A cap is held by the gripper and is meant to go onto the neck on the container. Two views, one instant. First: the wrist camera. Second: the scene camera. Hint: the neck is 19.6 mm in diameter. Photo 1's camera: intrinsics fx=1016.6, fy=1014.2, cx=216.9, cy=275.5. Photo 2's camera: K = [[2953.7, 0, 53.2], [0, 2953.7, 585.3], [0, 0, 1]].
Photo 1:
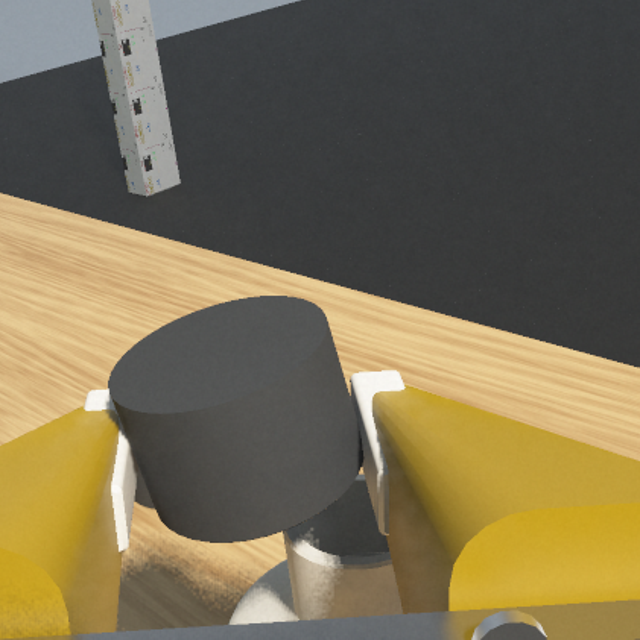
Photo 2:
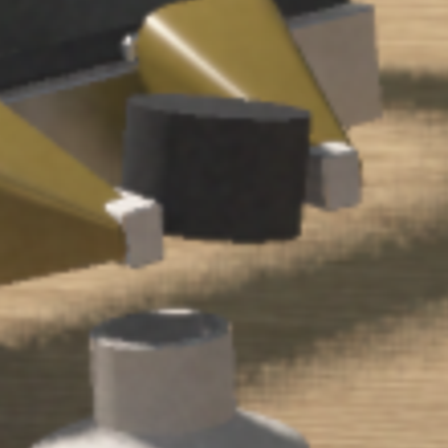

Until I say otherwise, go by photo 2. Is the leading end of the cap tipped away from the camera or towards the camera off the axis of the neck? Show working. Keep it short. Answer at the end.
If it were straight, the cap would be seen about 77° from end-on
It's seen about 81° from end-on
Its back end leans 81 - 77 = 4° away from the camera, so its leading end points towards the camera
So: Towards

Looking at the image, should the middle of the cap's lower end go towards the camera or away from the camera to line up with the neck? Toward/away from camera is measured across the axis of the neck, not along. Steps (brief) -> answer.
Photo 2: leading end at [209, 228], neck at [160, 327]
Photo 1: leading end at [259, 472], neck at [359, 516]
Let g be the gap along the axis, d the offset away from photo 2's camera, and s the offset to the right in photo 2
s ≈ 7.4 mm
In photo 2 it looks 13.4 mm out along the axis: 0.97 g + 0.26 d = 13.4
In photo 1 it looks 6.0 mm out along the axis: 0.81 g - 0.52 d + 0.26 s = 6.0
Solving: g = 11.2 mm, d = 9.7 mm
So: Towards

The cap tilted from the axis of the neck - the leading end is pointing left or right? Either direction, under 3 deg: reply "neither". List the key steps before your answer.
Leading end at [209, 228]
10 mm back along its center line: [215, 156]
If it were straight, that would be at [206, 157]
The difference has a component of 9.3 px right
At about 7.25 px/mm, that's 9.3 / 7.25 = 1.3 mm
Its back end leans asin(1.3 / 10) = 7° that way, so its leading end points left
So: Left
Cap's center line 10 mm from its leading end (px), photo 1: [234, 401]
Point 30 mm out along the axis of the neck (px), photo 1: [333, 298]
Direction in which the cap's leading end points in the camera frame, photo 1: [0.30, 0.89, 0.35]
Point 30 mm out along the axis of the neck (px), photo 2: [150, 110]
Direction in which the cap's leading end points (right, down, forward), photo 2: [-0.07, 0.96, 0.27]
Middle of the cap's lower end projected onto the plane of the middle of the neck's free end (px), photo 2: [213, 306]
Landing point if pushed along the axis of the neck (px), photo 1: [271, 551]

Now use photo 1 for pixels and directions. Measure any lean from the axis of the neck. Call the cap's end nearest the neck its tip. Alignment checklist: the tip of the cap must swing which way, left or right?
left
